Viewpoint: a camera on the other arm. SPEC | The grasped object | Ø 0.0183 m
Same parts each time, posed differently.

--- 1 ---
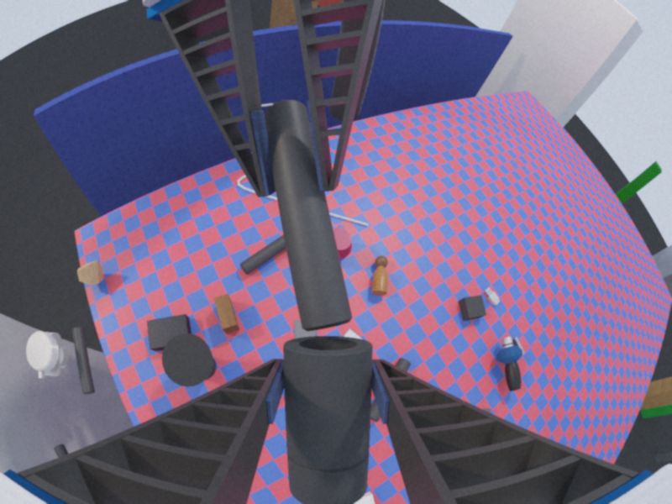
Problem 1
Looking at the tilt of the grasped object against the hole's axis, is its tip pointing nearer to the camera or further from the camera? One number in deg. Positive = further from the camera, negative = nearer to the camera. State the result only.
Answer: -5

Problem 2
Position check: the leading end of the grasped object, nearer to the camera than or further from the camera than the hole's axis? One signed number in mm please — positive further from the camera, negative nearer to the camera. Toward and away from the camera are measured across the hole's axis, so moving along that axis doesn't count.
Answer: 4.9

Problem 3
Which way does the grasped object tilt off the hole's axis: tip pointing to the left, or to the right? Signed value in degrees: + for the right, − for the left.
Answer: 12
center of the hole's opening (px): (327, 343)
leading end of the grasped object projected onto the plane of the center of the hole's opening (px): (328, 340)

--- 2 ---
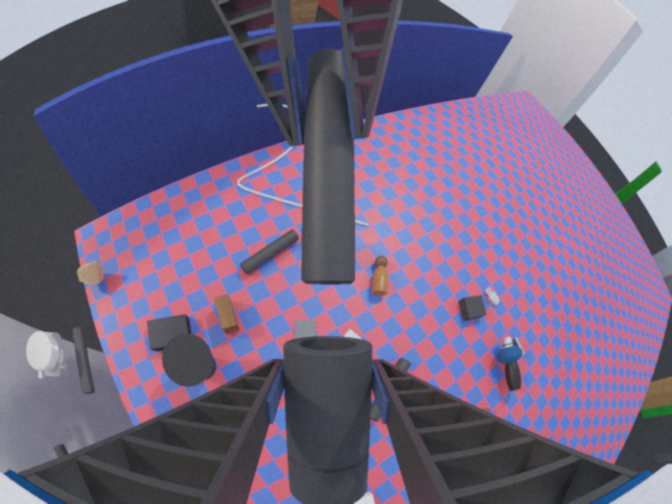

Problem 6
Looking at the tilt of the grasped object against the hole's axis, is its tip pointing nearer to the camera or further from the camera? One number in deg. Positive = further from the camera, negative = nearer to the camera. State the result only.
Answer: 0

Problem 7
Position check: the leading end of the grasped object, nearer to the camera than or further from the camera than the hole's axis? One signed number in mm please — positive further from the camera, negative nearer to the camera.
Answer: 0.1

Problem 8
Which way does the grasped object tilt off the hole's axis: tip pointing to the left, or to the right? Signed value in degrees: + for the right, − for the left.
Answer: 0
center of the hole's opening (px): (327, 343)
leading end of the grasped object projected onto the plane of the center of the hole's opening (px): (328, 343)

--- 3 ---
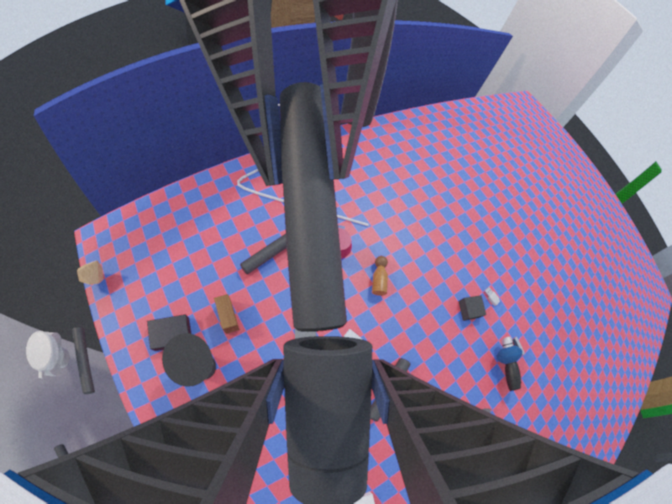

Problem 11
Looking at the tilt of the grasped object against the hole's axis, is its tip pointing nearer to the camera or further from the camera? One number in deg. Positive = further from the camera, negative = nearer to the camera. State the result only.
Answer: -2

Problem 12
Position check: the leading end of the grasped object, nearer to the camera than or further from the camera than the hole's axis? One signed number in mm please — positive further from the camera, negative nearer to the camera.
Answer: -0.5

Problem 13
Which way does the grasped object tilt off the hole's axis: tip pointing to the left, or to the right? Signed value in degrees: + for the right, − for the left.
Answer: 5
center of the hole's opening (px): (327, 343)
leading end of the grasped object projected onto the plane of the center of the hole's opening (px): (320, 344)

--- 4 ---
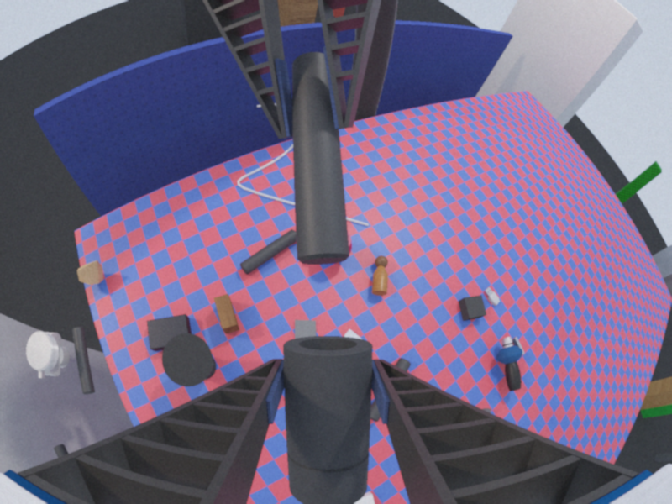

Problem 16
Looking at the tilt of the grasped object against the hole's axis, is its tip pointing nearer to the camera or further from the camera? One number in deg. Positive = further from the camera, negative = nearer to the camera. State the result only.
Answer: -5

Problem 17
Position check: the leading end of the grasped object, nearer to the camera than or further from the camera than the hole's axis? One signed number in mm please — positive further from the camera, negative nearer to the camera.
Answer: 3.1

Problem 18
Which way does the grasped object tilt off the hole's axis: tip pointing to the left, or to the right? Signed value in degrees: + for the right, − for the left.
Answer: 4
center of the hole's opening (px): (327, 343)
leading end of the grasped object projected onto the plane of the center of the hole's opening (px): (323, 341)

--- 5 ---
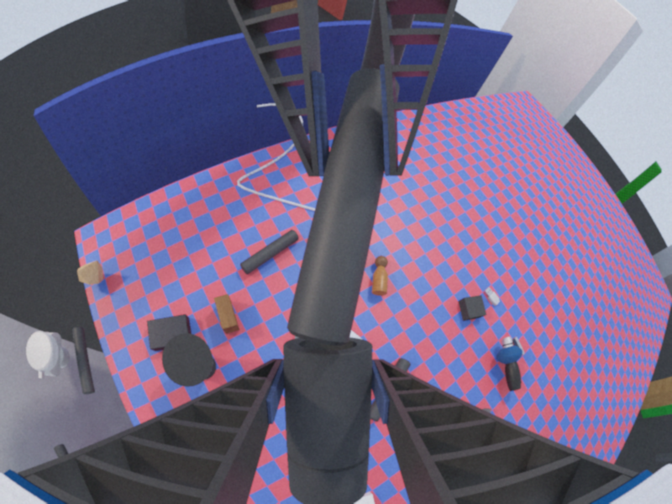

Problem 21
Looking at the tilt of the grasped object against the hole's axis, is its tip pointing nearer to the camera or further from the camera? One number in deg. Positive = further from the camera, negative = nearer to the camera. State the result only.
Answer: -4

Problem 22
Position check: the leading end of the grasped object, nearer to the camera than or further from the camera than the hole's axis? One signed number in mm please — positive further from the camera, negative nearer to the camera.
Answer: -16.3

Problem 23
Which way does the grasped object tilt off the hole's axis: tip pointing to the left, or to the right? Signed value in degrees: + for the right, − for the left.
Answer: -13
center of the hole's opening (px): (327, 343)
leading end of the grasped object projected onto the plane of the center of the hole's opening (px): (316, 355)

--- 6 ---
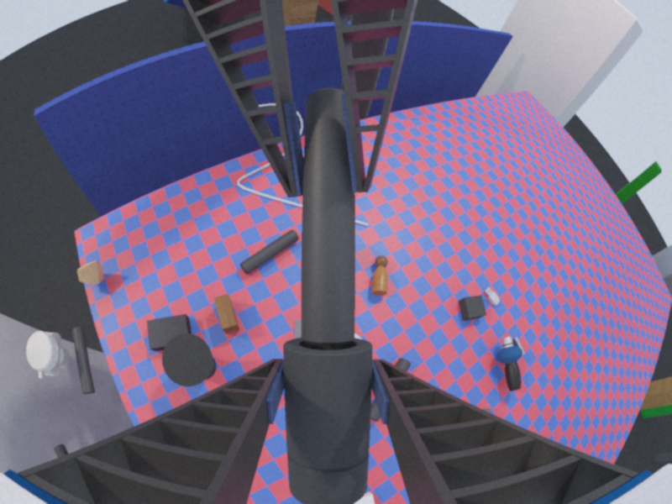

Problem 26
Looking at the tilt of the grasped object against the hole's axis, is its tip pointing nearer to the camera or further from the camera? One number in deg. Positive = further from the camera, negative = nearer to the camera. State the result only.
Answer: 0

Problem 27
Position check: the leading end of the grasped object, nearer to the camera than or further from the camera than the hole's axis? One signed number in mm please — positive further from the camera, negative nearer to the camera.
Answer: 0.0

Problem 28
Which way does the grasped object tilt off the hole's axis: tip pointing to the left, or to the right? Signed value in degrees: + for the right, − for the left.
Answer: 0
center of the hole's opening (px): (327, 343)
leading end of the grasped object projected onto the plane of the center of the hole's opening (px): (327, 343)

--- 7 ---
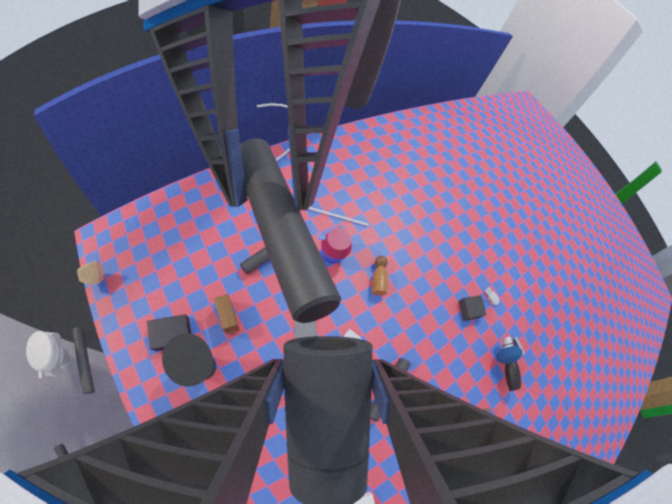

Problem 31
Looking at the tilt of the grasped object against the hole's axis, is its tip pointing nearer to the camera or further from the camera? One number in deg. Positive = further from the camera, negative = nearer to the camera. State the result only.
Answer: -27

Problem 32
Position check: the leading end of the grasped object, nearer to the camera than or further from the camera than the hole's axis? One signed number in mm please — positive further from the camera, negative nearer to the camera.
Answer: 1.0

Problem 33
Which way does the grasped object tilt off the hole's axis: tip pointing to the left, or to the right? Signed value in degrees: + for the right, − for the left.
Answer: 23
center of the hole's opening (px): (327, 343)
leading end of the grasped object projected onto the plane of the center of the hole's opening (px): (318, 343)

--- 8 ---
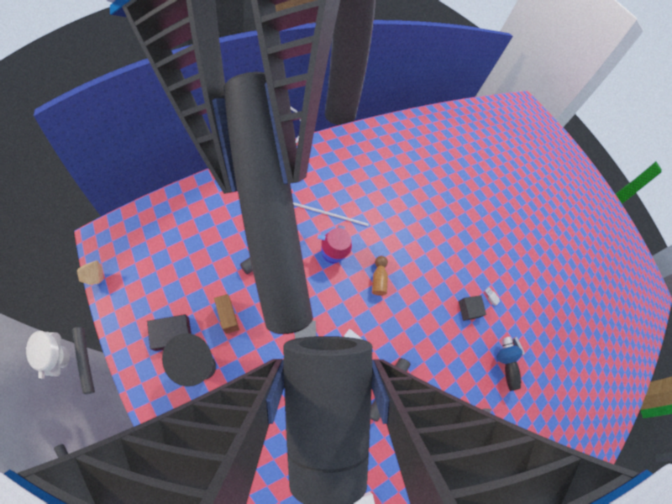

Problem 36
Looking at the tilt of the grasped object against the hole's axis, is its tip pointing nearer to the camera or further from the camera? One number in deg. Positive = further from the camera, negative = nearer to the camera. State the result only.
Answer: 18

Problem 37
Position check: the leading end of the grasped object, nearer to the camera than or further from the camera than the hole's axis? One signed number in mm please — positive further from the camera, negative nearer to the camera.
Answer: 11.9

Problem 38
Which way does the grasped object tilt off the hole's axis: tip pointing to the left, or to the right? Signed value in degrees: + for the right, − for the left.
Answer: 10
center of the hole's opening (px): (327, 343)
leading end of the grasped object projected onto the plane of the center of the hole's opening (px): (290, 337)
